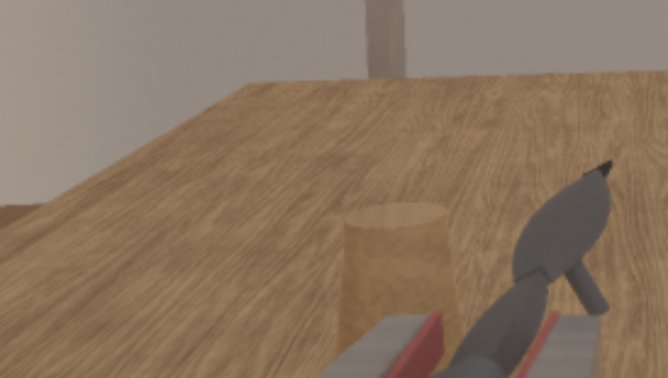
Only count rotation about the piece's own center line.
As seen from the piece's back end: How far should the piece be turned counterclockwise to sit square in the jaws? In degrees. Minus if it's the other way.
-28
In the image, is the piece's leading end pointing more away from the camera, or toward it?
away
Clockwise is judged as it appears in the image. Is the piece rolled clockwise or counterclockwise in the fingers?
counterclockwise
